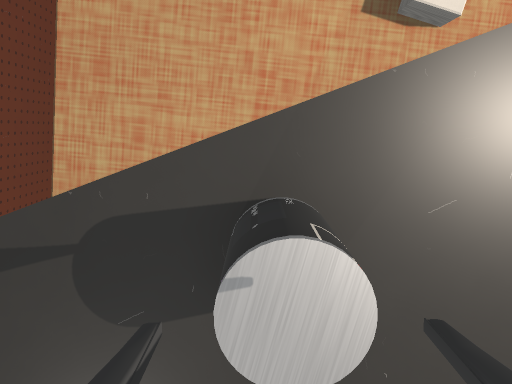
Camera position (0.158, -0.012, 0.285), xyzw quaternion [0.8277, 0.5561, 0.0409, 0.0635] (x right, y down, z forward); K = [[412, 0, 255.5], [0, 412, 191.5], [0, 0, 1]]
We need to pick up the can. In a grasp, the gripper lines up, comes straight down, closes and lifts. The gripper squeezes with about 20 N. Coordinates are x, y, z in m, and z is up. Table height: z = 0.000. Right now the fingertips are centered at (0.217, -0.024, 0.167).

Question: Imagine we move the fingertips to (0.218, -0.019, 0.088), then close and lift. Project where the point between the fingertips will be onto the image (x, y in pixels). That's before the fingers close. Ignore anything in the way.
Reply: (289, 249)

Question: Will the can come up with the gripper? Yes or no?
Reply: No
